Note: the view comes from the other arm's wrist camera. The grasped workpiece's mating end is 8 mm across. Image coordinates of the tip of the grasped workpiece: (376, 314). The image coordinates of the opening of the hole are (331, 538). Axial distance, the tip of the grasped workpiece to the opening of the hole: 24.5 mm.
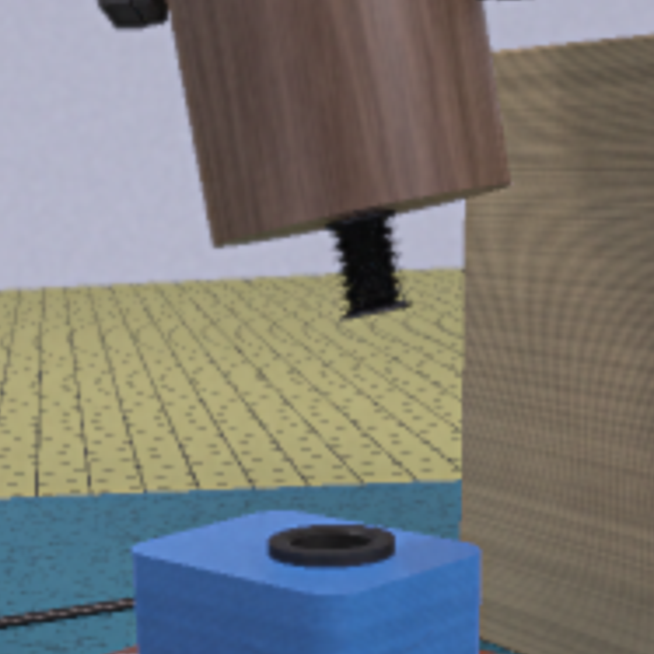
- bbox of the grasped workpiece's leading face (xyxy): [341, 306, 412, 321]
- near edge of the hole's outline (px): (330, 548)
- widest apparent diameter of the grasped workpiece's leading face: 72 px
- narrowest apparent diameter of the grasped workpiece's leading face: 1 px
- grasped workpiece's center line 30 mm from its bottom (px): (326, 17)
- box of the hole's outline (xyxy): [290, 529, 372, 548]
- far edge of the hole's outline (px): (331, 529)
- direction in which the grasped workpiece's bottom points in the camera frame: [0.19, 0.95, 0.23]
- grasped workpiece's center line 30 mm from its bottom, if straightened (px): (374, 7)
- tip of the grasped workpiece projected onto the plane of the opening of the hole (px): (378, 538)
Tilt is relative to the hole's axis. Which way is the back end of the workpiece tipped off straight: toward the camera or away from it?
The back end is tipped away from the camera.
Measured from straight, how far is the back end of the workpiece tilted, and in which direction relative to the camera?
5°, away from the camera
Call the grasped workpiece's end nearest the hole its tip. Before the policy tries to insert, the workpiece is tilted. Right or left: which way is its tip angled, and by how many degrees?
Right, 9 degrees
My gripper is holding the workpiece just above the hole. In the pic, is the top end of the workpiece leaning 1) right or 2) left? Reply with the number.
2
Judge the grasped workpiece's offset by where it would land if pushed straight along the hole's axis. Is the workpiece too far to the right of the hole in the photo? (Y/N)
Y
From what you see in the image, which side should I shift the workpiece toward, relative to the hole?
The left
